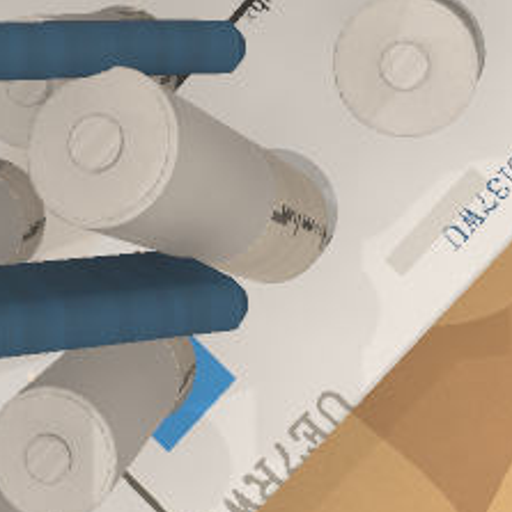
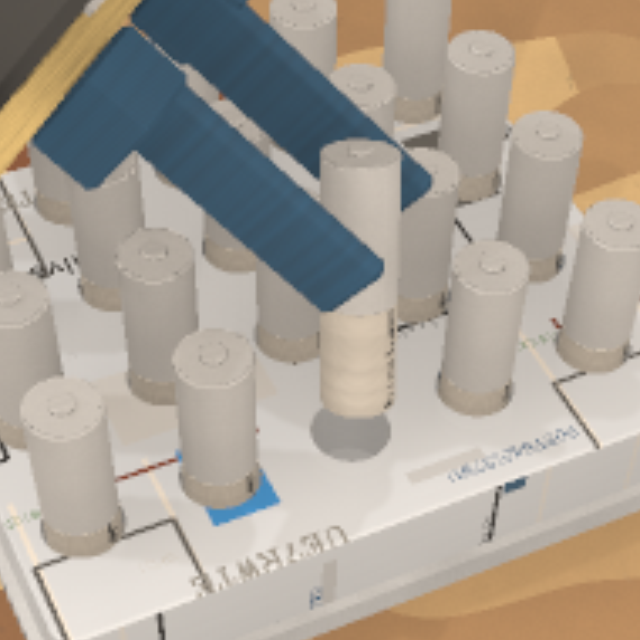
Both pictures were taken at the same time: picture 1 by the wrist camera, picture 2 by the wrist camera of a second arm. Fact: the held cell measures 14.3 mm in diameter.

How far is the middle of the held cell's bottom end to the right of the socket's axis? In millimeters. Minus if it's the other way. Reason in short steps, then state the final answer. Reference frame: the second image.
Tip at (357, 400), socket at (350, 429)
Gap along the axis ≈ 9.6 mm
Pushed straight in, it lands at (356, 431)
Its miss has a component of 5.4 px to the right
Scale that way ≈ 5.08 px/mm
Offset = 5.4 / 5.08 = 1.1 mm
Final answer: 1.1
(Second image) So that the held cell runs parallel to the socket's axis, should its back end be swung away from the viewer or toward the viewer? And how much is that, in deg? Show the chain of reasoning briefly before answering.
If it were straight, the held cell would be seen about 40° from end-on
It's seen about 59° from end-on
Its back end leans 59 - 40 = 19° away from the viewer, so its tip points toward the viewer
Final answer: 19° toward
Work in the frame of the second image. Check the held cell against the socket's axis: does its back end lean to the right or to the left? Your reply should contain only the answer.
left
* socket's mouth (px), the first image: (275, 210)
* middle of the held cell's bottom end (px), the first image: (272, 223)
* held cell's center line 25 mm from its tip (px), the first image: (200, 190)
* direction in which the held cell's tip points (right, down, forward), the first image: [0.35, 0.32, 0.88]
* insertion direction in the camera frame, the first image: [0.22, 0.03, 0.97]
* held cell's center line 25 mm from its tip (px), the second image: (359, 282)
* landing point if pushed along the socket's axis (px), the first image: (284, 210)
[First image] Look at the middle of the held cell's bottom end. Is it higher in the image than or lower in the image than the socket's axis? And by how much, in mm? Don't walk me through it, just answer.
0.0 mm
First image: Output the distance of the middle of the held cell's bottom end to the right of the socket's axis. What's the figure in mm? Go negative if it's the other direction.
1.1
